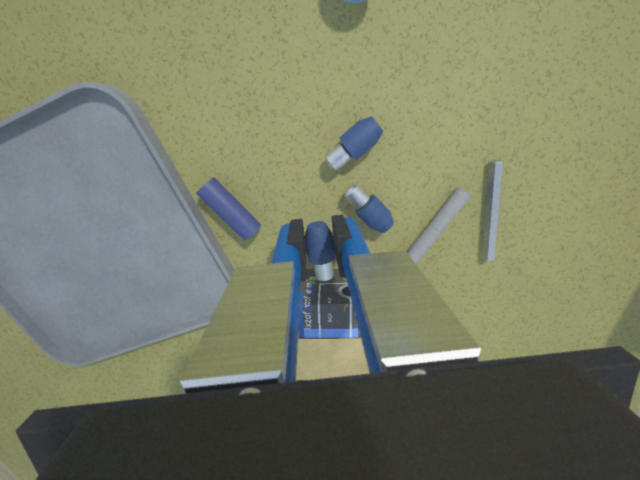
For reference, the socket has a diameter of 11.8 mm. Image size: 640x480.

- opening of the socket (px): (351, 291)
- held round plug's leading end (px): (325, 278)
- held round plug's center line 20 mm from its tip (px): (320, 248)
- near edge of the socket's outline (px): (351, 296)
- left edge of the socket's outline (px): (341, 291)
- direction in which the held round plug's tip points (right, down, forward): [0.14, 0.90, 0.41]
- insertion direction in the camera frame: [0.03, 0.92, 0.40]
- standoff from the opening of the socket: 9.7 mm
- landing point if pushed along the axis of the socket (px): (325, 291)
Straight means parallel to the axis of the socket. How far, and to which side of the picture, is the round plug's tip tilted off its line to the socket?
7° to the right
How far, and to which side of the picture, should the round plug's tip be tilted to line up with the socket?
7° to the left
